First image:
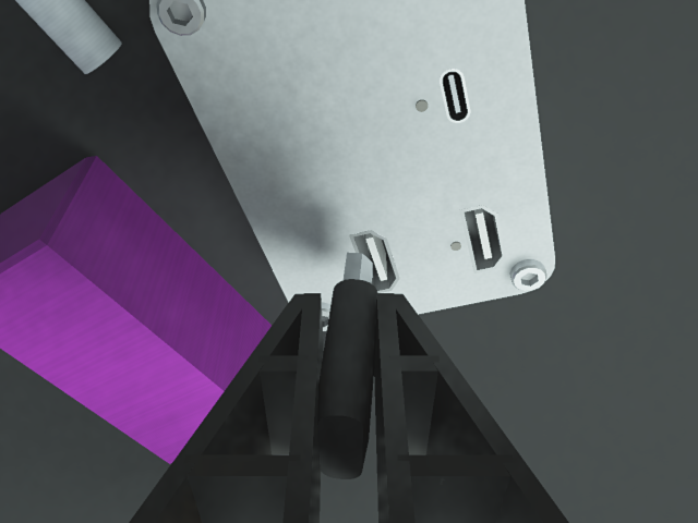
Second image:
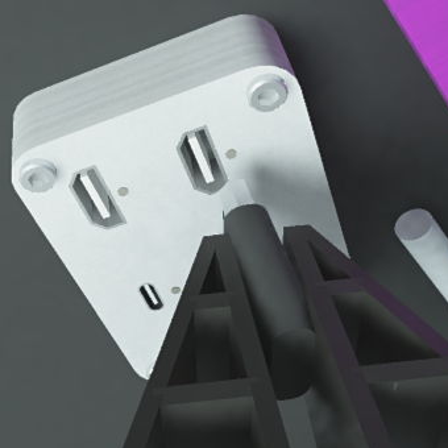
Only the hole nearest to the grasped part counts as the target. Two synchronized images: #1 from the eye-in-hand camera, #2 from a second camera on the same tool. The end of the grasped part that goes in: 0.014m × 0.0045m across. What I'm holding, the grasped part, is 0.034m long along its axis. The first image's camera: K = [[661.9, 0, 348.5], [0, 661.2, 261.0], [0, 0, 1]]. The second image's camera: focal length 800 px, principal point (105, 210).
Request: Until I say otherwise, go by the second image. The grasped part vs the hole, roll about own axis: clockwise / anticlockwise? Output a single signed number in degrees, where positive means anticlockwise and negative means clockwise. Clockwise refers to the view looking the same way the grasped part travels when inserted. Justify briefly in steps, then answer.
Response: Across its tip, its midline runs from (217, 213) to (242, 208)
Matched to the hole, that would run from (218, 215) to (242, 205)
So it's rolled about 16° clockwise
Final answer: -16

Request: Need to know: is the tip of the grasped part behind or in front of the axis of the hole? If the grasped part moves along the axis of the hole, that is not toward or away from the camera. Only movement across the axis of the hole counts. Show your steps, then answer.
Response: The second image: tip at (230, 210), hole at (202, 163)
The first image: tip at (359, 281), hole at (377, 262)
Let g be the gap along the axis, d the offset away from the second image's camera, and s the offset to the right in the second image
s ≈ 2.8 mm
In the second image it looks 9.2 mm out along the axis: 0.65 g + 0.76 d - 0.01 s = 9.2
In the first image it looks 3.3 mm out along the axis: 0.66 g - 0.75 d + 0.09 s = 3.3
Solving: g = 9.3 mm, d = 4.2 mm
Final answer: behind

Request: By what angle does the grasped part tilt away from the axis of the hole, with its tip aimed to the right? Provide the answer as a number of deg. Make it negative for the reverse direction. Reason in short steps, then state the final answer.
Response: Tip at (230, 210)
30 mm back along its center line: (282, 342)
If it were straight, that would be at (266, 348)
The difference has a component of 17.4 px to the right
At about 6.87 px/mm, that's 17.4 / 6.87 = 2.5 mm
Its back end leans asin(2.5 / 30) = 5° that way, so its tip points to the left
Final answer: -5

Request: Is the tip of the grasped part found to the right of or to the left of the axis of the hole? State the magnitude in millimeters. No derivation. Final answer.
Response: 2.8 mm right
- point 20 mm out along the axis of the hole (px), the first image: (379, 339)
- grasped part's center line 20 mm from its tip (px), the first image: (349, 369)
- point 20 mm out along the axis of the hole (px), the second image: (220, 241)
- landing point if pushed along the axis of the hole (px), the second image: (221, 176)
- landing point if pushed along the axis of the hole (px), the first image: (359, 248)

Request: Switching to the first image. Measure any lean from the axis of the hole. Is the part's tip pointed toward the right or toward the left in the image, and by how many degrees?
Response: Toward the right, 5°

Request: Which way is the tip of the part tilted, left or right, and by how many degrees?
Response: Right, 5 degrees

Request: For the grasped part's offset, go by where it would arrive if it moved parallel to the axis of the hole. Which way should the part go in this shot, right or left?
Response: It should go right.
